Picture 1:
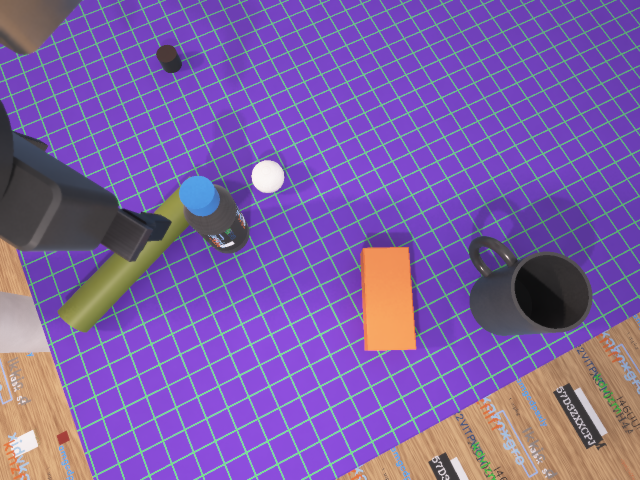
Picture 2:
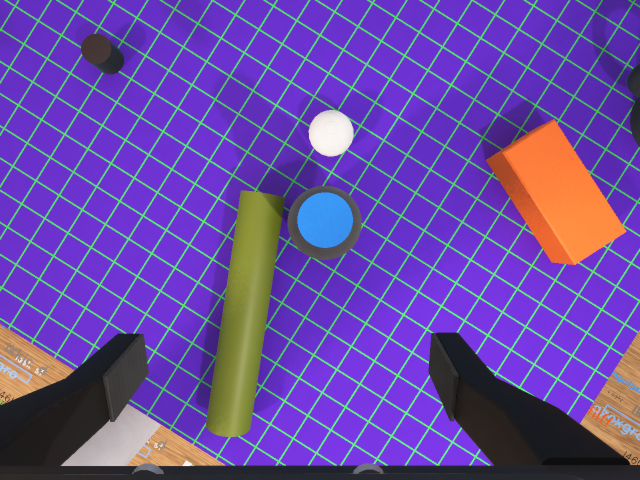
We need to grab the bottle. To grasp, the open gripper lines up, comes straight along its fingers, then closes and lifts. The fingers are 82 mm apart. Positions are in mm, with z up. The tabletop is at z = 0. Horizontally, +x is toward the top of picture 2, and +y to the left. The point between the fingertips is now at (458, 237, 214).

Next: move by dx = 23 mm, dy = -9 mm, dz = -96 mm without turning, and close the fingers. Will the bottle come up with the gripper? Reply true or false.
false

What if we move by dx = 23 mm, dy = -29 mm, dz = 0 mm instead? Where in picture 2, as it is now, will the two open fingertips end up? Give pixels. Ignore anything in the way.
(244, 273) and (529, 272)

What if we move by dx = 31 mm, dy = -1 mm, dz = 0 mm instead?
(149, 246) and (433, 245)
